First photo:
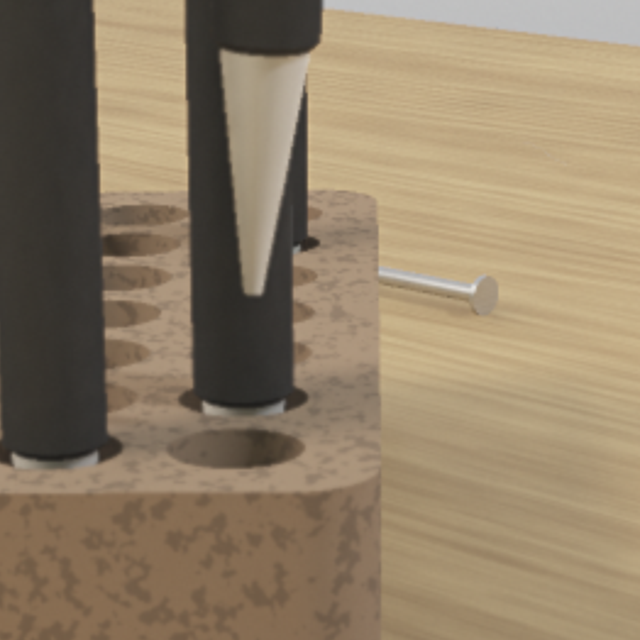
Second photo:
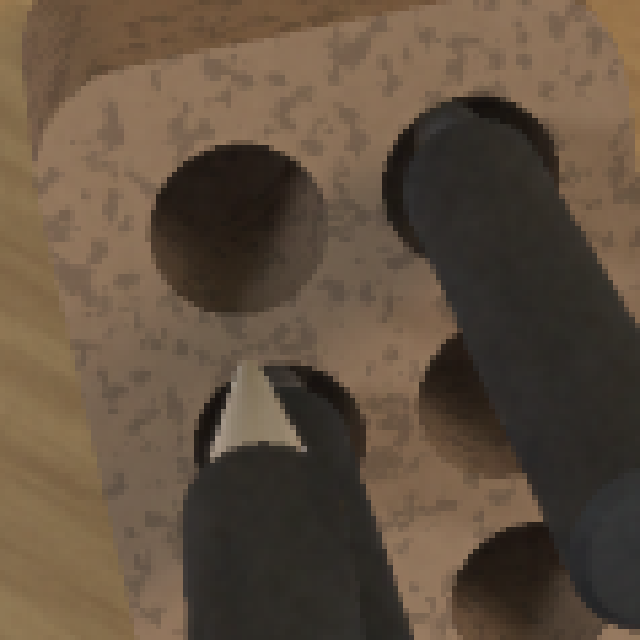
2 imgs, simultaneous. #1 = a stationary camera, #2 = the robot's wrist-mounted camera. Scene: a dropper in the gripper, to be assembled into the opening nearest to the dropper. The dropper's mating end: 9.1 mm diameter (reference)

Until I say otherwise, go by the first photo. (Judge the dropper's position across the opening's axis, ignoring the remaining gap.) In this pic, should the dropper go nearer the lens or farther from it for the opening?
Nearer
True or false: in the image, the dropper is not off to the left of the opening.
True
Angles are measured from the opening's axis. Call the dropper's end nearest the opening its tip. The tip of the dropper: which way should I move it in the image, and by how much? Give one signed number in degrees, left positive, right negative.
-4°
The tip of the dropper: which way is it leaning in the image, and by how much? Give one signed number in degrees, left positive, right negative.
4°
